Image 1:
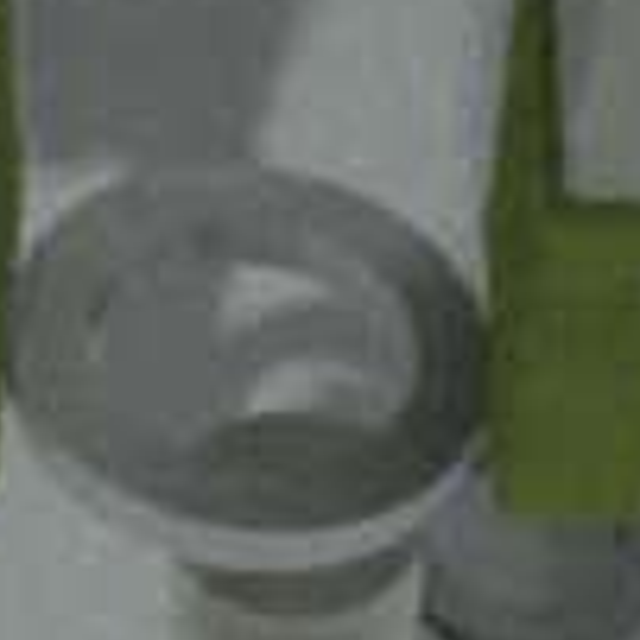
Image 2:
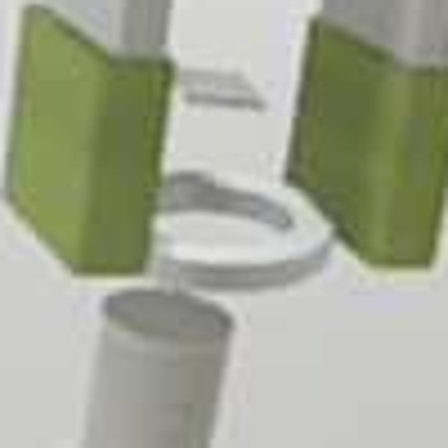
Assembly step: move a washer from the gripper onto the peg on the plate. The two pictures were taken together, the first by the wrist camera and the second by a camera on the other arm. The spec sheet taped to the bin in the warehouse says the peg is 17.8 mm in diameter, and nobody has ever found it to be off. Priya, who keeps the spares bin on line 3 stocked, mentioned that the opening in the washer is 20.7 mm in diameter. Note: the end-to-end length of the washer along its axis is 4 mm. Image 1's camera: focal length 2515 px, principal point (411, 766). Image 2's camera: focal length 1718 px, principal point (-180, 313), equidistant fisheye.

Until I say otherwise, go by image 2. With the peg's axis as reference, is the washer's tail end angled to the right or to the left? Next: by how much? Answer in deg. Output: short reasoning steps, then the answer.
Lower end at (211, 244)
10 mm back along its center line: (217, 170)
If it were straight, that would be at (224, 170)
The difference has a component of 6.3 px to the left
At about 7.98 px/mm, that's 6.3 / 7.98 = 0.8 mm
Its tail end leans asin(0.8 / 10) = 5° that way, so its lower end points to the right
Final answer: 5° left
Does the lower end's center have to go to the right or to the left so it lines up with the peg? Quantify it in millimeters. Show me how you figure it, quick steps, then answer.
Lower end at (211, 244), peg at (168, 314)
Gap along the axis ≈ 10.5 mm
Pushed straight on, it lands at (198, 319)
Its miss has a component of 30.6 px to the right
Scale that way ≈ 7.7 px/mm
Offset = 30.6 / 7.7 = 4.0 mm
Final answer: 4.0 mm left
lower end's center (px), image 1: (246, 382)
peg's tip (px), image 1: (295, 511)
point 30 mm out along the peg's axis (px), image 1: (316, 177)
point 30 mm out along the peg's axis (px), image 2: (204, 93)
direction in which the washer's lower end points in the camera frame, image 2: [0.01, 0.90, 0.43]
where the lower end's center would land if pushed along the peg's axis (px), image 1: (243, 488)
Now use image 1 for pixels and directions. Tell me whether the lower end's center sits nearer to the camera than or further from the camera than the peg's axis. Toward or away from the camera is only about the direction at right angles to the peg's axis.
further
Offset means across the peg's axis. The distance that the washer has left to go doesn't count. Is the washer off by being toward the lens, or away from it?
Away from the lens, 1.7 mm.
